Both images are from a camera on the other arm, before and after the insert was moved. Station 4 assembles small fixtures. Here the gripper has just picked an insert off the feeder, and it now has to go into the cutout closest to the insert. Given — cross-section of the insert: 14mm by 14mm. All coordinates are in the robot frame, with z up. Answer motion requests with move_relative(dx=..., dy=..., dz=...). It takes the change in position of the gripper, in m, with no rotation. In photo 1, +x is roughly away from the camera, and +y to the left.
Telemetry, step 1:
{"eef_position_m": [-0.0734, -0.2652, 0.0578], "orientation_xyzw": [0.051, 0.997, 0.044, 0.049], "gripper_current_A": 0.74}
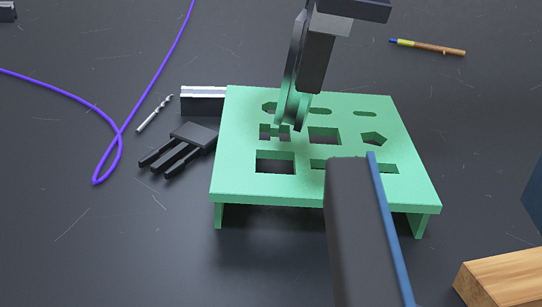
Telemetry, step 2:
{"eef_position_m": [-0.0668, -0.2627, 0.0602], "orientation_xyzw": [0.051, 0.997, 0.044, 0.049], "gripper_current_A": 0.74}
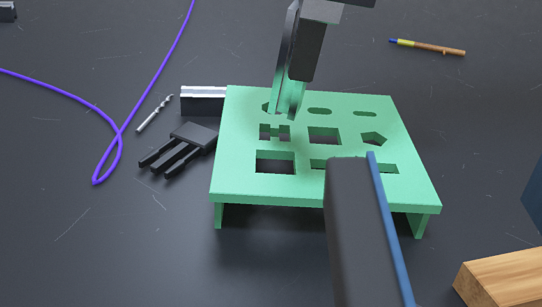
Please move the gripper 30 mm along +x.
move_relative(dx=0.0300, dy=0.0000, dz=0.0000)

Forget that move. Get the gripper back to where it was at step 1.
move_relative(dx=-0.0066, dy=-0.0025, dz=-0.0024)
